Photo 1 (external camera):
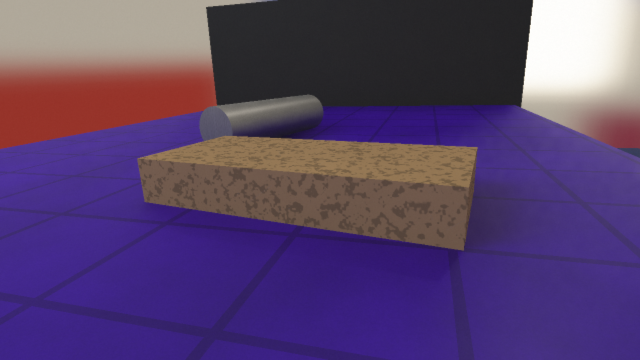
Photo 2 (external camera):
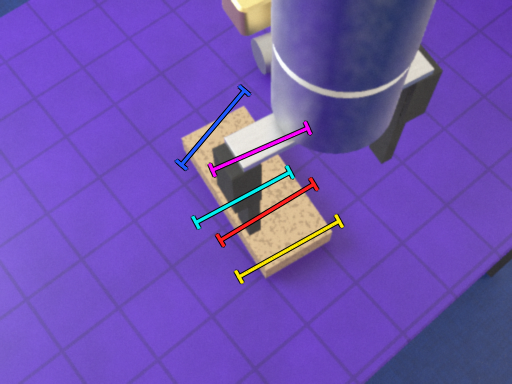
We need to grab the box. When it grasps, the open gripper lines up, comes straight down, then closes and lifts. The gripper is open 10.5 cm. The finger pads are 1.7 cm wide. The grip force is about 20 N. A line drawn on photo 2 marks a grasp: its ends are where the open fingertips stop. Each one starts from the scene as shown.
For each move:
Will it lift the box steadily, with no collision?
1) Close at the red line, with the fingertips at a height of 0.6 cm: Yes
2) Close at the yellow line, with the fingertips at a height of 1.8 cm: Yes
